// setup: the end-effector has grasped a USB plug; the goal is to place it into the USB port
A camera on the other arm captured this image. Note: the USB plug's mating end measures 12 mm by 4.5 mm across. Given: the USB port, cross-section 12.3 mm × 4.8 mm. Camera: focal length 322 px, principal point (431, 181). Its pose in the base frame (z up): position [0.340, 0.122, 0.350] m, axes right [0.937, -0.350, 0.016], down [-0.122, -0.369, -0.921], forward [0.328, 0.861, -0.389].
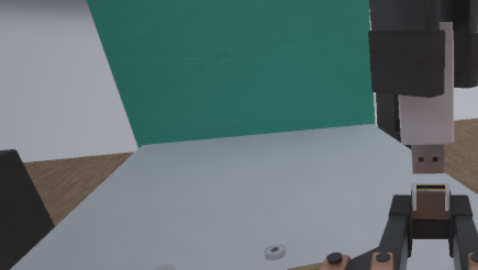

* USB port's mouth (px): (430, 187)
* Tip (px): (428, 172)
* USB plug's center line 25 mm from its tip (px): (426, 105)
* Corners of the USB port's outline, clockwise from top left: (416, 184), (445, 185), (445, 189), (416, 189)
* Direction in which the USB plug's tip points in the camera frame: [0.03, 0.93, 0.35]
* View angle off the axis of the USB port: 66°
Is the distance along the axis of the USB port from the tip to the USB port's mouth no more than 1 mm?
No
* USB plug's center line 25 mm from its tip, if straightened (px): (428, 105)
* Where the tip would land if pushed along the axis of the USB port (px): (428, 198)
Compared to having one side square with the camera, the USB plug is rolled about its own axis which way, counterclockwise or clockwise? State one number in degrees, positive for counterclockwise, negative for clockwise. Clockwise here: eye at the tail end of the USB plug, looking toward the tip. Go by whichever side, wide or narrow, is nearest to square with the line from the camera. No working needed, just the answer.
-1
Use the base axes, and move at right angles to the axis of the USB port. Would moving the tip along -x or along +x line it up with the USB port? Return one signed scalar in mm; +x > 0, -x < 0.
4.7
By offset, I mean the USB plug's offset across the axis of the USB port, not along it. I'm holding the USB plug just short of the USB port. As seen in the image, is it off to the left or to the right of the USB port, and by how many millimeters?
To the left, 0.9 mm
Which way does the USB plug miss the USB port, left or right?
left
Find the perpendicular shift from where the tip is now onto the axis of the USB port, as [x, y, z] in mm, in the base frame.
[4.7, 10.3, 0.0]
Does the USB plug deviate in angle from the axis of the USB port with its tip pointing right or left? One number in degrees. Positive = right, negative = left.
2
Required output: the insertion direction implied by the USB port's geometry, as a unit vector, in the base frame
[0.01, 0.00, -1.00]
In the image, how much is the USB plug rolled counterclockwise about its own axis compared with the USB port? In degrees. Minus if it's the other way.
0
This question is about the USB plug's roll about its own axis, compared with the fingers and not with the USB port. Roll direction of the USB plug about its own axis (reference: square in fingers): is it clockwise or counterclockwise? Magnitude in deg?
Counterclockwise, 31°
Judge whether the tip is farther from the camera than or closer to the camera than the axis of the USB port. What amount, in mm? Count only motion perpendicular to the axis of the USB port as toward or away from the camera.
Closer, 11.3 mm
